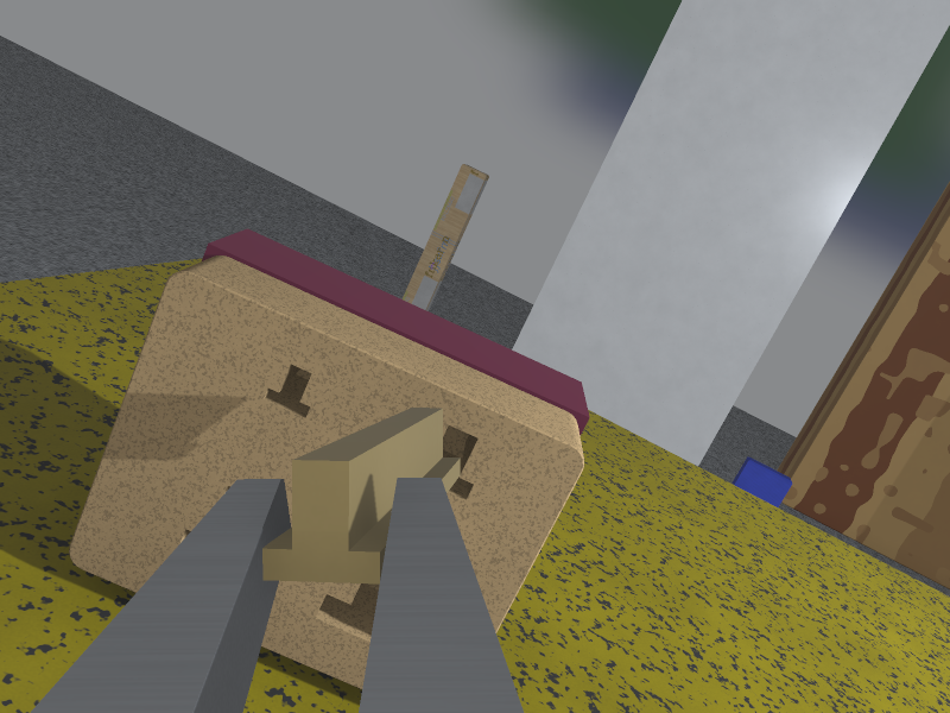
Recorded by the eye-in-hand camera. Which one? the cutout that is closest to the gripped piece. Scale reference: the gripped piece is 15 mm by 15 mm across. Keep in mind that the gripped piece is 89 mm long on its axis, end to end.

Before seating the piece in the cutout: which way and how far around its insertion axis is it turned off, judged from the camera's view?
counterclockwise 25°
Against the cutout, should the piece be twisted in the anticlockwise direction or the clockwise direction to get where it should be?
clockwise
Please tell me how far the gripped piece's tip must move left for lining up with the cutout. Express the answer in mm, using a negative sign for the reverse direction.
-6.2
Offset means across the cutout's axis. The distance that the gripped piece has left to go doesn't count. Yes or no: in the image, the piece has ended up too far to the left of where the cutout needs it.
Yes
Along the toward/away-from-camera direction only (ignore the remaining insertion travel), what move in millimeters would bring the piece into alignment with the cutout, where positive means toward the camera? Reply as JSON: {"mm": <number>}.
{"mm": -7.0}
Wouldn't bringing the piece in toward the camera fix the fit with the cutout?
No
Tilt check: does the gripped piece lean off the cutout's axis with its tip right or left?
right
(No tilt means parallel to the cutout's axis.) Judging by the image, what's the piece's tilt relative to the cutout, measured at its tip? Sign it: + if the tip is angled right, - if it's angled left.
6°
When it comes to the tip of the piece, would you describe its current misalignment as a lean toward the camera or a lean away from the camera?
Away
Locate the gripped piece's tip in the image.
[427, 441]
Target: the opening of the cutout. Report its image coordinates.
[450, 459]
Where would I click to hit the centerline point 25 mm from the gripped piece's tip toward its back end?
[408, 455]
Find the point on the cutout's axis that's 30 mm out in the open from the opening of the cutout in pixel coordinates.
[438, 513]
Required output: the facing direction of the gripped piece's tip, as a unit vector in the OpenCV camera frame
[0.09, -0.01, 1.00]
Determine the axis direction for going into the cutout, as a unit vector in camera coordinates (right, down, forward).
[0.05, -0.25, 0.97]
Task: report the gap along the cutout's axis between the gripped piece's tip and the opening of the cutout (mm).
10.1
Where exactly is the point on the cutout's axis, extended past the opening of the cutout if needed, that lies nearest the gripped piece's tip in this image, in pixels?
[446, 476]
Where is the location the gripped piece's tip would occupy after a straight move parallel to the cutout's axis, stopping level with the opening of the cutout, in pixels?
[431, 426]
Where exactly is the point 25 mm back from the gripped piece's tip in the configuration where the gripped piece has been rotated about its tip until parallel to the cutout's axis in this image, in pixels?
[413, 485]
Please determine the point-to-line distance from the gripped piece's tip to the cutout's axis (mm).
9.3
